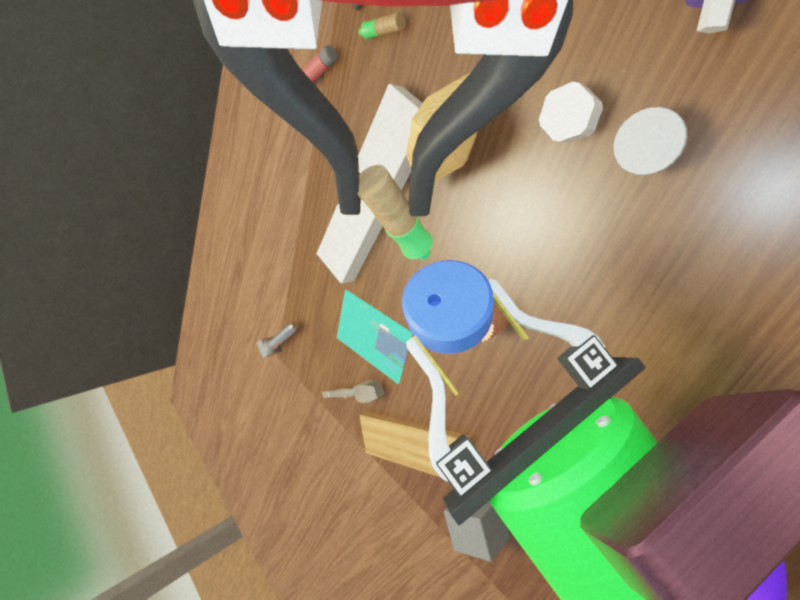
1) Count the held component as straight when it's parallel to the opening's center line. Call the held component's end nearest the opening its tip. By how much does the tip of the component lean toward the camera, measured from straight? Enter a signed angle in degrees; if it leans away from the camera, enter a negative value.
3°
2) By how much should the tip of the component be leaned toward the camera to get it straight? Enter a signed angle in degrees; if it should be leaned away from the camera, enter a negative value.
-3°
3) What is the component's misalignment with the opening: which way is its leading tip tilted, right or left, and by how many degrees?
Right, 14 degrees
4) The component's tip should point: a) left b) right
a
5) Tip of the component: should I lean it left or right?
Left.
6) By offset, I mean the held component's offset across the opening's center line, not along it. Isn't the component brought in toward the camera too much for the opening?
No
